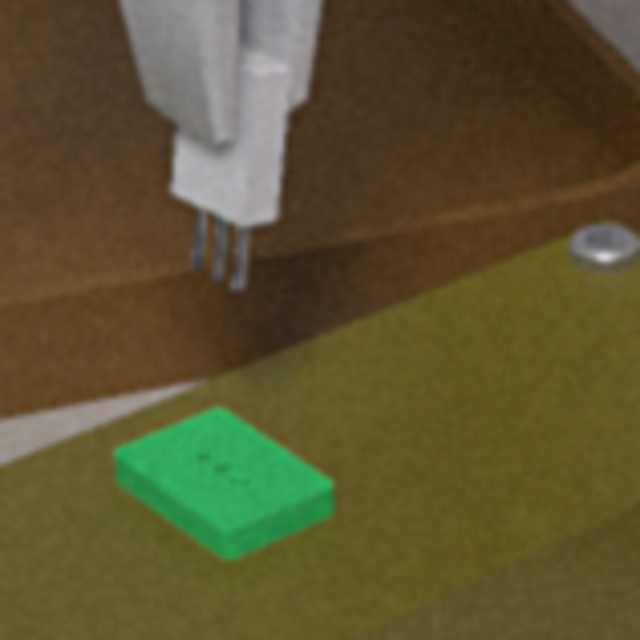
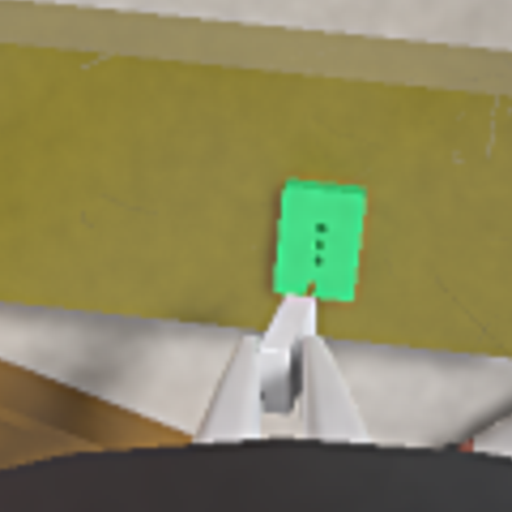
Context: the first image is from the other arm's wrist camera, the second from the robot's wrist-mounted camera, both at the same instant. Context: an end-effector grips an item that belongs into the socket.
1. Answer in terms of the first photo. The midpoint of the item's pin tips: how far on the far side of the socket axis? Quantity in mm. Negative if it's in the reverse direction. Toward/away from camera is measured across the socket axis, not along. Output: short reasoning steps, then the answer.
The first photo: tip at (217, 277), socket at (222, 467)
The second photo: tip at (312, 303), socket at (318, 245)
Let g be the gap along the axis, d the offset away from the first photo's camera, and s the offset to the right in the first photo
s ≈ 0.4 mm
In the first photo it looks 15.5 mm out along the axis: 0.84 g + 0.54 d = 15.5
In the second photo it looks 0.0 mm across the axis (right is positive): -0.57 d - 0.82 s = 0.0
Solving: g = 18.8 mm, d = -0.6 mm
Answer: -0.6
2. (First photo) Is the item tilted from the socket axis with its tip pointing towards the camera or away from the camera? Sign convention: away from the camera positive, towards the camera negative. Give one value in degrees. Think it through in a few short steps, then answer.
Tip at (217, 277)
10 mm back along its center line: (227, 162)
If it were straight, that would be at (211, 168)
The difference has a component of 7.2 px away from the camera
At about 5.72 px/mm, that's 7.2 / 5.72 = 1.3 mm
Its back end leans asin(1.3 / 10) = 7° that way, so its tip points towards the camera
Answer: -7
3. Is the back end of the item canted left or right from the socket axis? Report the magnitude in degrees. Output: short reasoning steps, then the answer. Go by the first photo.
Tip at (217, 277)
10 mm back along its center line: (227, 162)
If it were straight, that would be at (211, 168)
The difference has a component of 16.2 px right
At about 12.59 px/mm, that's 16.2 / 12.59 = 1.3 mm
Its back end leans asin(1.3 / 10) = 7° that way, so its tip points left
Answer: Right, 7 degrees
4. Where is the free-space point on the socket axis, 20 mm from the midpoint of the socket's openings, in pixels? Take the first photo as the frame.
(212, 261)
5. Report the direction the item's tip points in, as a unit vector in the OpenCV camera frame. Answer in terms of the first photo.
[-0.13, 0.90, 0.41]
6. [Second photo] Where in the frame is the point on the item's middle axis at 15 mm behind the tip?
(283, 363)
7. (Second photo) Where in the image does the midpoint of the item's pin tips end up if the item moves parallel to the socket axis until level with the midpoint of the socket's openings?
(319, 240)
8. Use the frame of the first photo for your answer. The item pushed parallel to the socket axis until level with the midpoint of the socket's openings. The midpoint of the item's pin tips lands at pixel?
(227, 470)
